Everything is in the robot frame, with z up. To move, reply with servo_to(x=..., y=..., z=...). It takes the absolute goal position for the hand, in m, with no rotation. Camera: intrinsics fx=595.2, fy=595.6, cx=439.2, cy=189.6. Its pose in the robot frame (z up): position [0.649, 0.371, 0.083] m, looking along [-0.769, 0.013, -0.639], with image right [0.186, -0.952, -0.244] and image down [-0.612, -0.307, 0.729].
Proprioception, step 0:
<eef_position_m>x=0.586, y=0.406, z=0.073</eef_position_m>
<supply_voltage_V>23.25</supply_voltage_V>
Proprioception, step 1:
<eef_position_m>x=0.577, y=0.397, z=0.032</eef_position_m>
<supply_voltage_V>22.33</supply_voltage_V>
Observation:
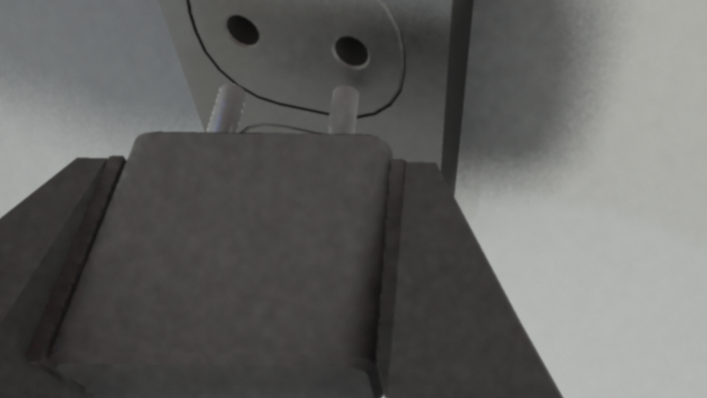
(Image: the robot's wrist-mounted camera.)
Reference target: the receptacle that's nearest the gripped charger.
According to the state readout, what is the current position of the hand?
x=0.577, y=0.397, z=0.032
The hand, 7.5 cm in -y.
servo_to(x=0.577, y=0.322, z=0.032)
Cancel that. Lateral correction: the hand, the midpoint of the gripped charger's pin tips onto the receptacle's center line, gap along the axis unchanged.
servo_to(x=0.584, y=0.398, z=0.032)
